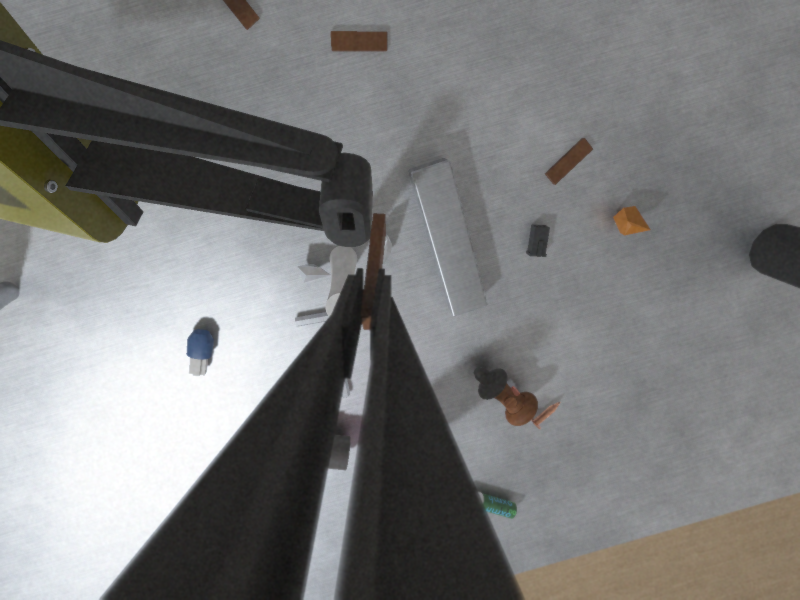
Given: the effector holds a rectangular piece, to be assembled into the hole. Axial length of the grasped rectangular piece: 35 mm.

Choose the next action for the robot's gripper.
Swing the rectangular piece's back end 4° to the right and 2° further from the camera, pivoting on its leading end. Shift the rectangular piece 10.6 mm to the left and 5.2 mm further from the camera. Then slide it straight in.
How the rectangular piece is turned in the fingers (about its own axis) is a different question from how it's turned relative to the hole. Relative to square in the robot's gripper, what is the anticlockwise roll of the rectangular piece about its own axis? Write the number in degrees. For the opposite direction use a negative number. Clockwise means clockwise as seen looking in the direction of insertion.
0
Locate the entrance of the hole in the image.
x=347, y=222
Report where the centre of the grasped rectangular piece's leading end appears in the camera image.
x=380, y=222
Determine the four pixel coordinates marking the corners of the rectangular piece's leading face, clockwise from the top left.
x=374, y=213, x=384, y=213, x=384, y=230, x=376, y=229
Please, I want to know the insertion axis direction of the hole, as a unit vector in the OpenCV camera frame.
[0.02, -0.93, 0.36]
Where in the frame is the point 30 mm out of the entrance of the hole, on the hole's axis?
x=341, y=308
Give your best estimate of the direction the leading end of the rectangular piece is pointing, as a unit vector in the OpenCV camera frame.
[0.08, -0.91, 0.40]
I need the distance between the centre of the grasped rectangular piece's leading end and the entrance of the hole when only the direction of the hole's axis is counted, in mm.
2.0
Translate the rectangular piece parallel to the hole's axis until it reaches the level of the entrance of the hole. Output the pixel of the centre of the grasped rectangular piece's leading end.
x=380, y=216
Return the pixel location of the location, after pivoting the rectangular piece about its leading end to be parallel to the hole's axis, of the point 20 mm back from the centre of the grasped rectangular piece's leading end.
x=378, y=279
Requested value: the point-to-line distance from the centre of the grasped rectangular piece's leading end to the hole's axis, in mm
11.8
